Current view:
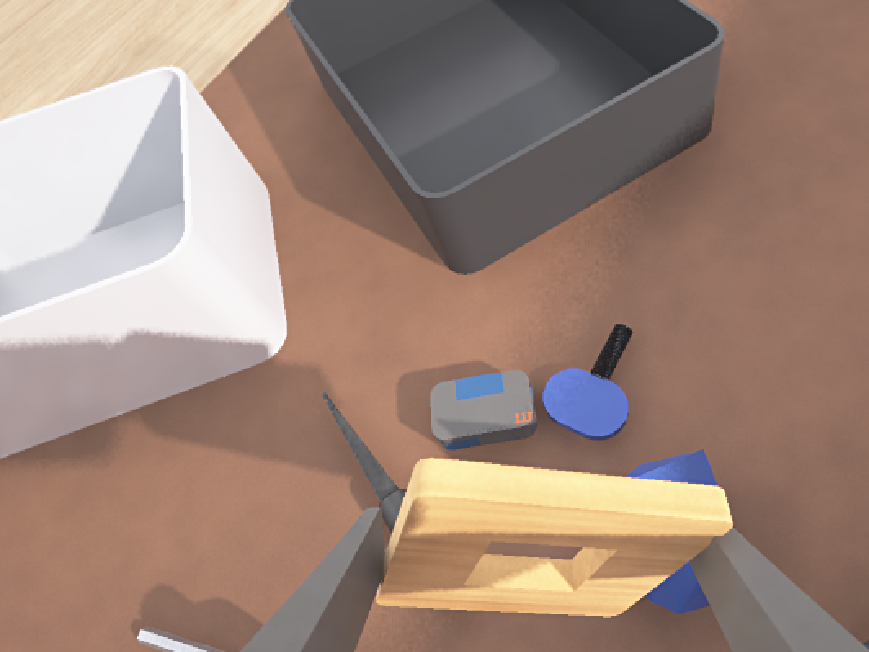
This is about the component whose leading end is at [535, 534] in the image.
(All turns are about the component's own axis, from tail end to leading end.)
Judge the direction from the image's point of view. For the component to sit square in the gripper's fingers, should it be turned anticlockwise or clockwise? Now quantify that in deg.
anticlockwise, 17.8 degrees
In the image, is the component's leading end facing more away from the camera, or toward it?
away
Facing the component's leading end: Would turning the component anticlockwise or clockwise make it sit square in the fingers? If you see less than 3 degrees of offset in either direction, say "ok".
clockwise
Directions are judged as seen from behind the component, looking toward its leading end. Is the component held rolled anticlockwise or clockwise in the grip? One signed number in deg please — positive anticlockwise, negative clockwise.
-17.8
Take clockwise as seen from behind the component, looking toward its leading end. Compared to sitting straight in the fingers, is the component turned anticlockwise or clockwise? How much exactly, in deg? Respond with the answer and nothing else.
clockwise, 17.8 degrees
